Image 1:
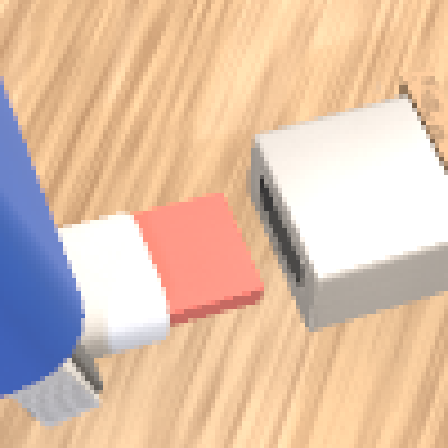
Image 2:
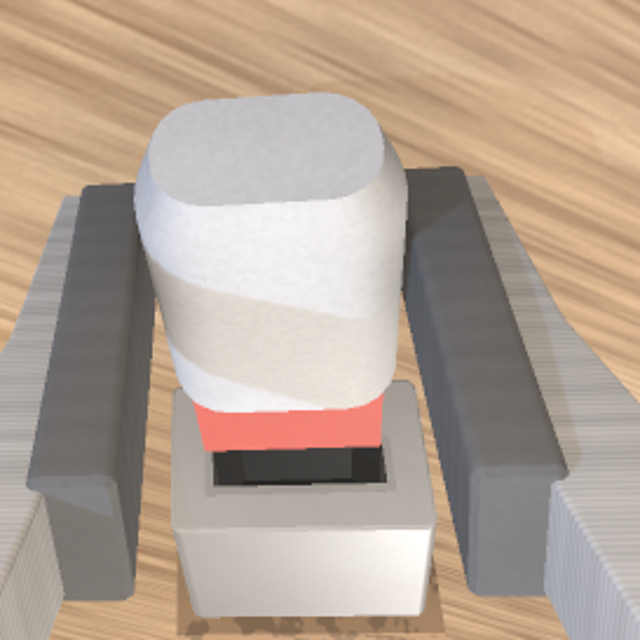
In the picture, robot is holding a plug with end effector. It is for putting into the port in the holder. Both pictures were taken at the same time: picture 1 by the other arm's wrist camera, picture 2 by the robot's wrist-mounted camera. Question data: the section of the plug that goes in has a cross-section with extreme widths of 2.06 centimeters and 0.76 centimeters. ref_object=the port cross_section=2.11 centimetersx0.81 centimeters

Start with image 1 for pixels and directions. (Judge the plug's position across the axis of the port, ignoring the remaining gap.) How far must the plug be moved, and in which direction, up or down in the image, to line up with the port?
0.9 mm up
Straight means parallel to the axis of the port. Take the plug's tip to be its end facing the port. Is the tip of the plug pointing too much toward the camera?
No
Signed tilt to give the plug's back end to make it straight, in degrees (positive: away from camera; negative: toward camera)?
+3.4°
